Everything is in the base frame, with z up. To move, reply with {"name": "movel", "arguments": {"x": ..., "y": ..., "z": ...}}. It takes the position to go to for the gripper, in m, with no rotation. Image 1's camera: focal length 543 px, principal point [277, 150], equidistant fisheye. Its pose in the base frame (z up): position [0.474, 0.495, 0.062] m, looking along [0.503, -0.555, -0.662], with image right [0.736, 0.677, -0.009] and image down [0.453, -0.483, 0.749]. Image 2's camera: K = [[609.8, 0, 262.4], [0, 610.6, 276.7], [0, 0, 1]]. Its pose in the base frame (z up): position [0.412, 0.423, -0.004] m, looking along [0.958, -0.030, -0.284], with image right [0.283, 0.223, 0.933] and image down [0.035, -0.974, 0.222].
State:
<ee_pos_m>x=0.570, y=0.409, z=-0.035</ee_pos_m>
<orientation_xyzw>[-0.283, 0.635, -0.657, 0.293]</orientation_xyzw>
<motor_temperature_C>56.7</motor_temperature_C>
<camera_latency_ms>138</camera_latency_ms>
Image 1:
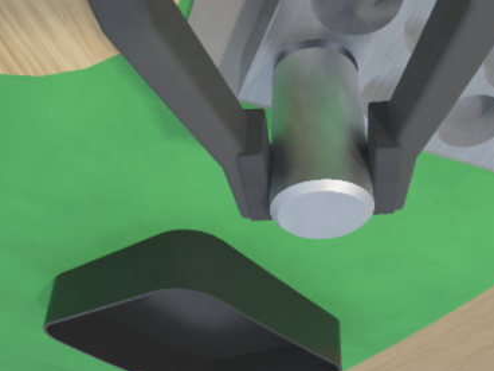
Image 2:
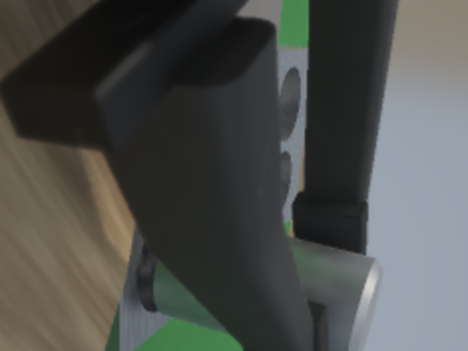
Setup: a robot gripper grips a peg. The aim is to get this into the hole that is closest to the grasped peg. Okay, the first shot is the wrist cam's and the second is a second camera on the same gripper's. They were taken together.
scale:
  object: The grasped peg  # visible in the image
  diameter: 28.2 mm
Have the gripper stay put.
{"name": "movel", "arguments": {"x": 0.570, "y": 0.409, "z": -0.035}}
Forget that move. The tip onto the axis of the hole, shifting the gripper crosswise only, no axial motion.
{"name": "movel", "arguments": {"x": 0.571, "y": 0.409, "z": -0.035}}
